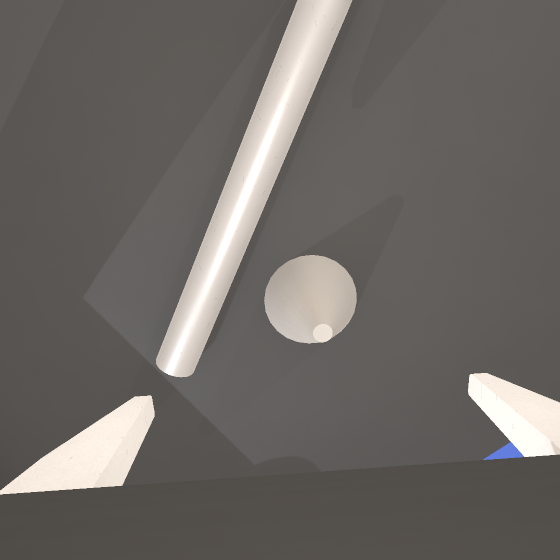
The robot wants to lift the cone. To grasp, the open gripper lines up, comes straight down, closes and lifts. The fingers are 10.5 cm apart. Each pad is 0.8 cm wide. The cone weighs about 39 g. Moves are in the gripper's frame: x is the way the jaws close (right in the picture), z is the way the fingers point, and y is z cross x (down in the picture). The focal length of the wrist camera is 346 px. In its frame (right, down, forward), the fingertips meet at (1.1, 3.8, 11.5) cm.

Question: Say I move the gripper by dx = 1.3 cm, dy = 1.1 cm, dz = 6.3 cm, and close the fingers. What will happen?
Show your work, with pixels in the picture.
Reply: Open fingertips: (221, 347) and (424, 334)
Their height above the table: 2.9 cm
Way in: clear.
The fingers overlap it by 0.9 cm from their tips.
They meet a corner or a slope.
That's too steep for friction to hold.
Answer: It slips out as the fingers close.

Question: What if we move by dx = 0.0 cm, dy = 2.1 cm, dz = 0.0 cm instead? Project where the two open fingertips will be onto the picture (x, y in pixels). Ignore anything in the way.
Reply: (162, 457) and (463, 436)

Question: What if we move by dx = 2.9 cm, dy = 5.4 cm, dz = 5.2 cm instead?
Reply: (258, 431) and (459, 417)
